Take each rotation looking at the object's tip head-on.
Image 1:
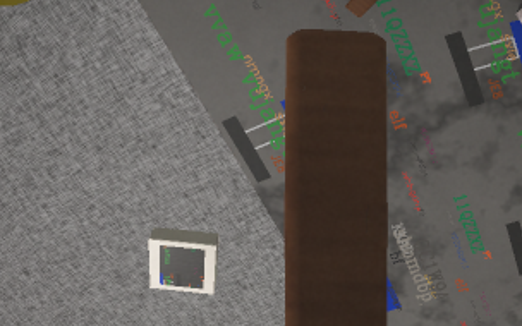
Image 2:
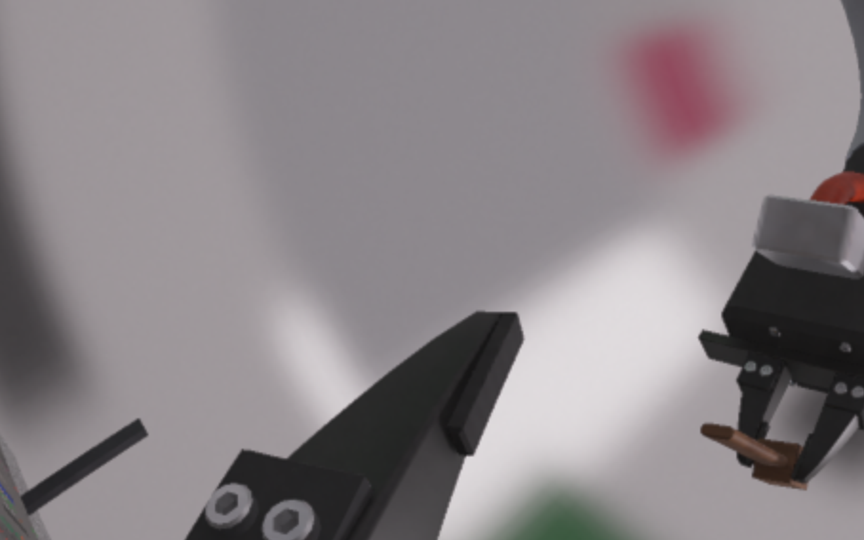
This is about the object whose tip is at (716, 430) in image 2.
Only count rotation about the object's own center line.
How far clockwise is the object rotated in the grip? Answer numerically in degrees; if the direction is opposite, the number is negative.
-7

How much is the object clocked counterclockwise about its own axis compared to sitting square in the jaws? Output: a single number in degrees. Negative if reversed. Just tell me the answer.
7
